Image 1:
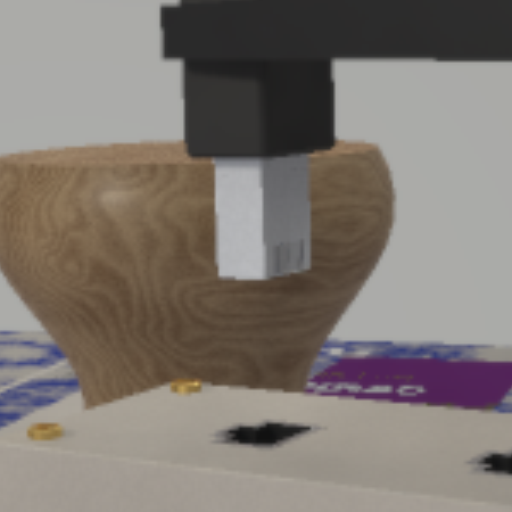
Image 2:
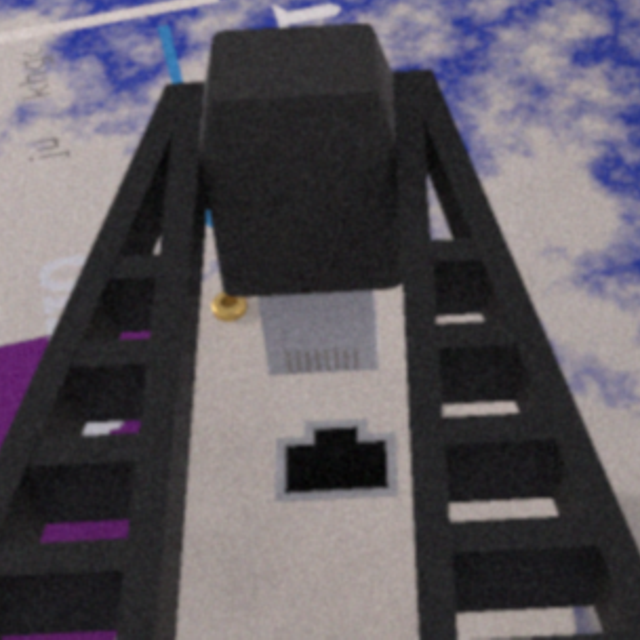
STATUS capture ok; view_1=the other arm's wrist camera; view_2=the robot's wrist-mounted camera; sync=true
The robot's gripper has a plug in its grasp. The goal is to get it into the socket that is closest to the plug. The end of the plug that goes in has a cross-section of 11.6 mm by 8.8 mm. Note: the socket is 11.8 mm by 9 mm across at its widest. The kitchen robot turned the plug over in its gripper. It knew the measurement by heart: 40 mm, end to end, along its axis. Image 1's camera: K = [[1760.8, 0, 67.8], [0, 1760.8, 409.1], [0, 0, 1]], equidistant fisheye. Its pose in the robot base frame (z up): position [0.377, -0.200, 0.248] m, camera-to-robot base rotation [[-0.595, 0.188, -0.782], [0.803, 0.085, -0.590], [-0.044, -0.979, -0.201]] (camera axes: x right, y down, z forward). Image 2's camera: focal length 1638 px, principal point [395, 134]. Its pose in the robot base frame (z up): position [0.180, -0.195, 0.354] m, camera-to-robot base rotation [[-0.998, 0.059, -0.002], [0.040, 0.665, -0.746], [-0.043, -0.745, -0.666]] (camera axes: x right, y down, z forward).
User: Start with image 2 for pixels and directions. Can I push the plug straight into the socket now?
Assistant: Yes. It's lined up and straight, so slide it straight in.
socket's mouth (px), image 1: [268, 434]
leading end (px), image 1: [265, 273]
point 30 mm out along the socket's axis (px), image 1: [262, 198]
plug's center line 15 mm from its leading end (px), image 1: [262, 153]
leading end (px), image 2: [324, 350]
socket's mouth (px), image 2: [336, 466]
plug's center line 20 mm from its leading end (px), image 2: [309, 217]
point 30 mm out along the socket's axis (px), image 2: [316, 289]
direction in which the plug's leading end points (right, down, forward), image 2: [0.04, 0.74, 0.67]
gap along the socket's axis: 20.5 mm
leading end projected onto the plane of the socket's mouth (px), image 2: [336, 467]
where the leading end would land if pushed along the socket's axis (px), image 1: [269, 434]
